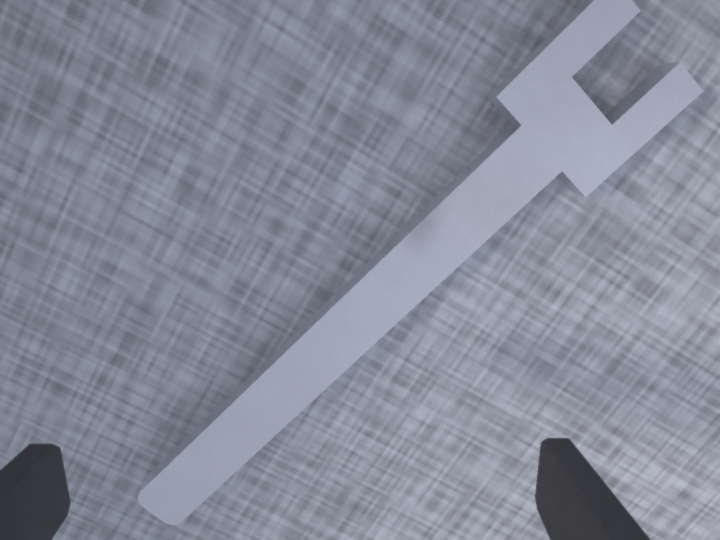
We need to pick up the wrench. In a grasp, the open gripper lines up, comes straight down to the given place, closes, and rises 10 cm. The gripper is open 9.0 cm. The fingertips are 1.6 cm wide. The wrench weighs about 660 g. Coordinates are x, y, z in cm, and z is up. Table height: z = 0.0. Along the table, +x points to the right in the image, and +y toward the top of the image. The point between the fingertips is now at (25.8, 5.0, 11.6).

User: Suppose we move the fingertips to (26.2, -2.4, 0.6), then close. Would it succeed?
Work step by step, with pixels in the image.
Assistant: Open fingertips: (232, 453) and (446, 451)
Their height above the table: 0.6 cm
Way in: a finger hits the wrench at (230, 475).
Answer: No

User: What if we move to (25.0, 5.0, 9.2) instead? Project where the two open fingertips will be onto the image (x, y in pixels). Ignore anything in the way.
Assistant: (84, 408) and (472, 404)

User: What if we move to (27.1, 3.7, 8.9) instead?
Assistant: (185, 446) and (552, 442)
